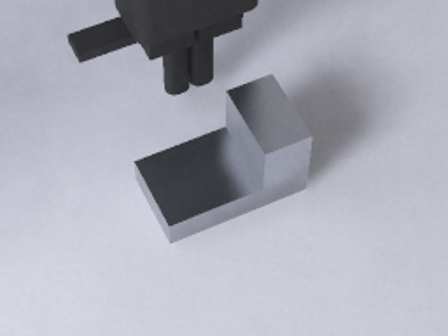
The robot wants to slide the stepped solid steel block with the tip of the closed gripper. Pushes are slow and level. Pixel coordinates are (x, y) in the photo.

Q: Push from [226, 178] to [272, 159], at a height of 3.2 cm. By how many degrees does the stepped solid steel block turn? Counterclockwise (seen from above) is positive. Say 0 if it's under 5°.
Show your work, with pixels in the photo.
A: In the photo, it goes mostly right.
The center of mass is at [238, 158]. Projected to the push's height, it's at [239, 139].
The push's line passes below the center of mass.
Pushing right, below the center of mass, turns it counterclockwise.
Answer: 27
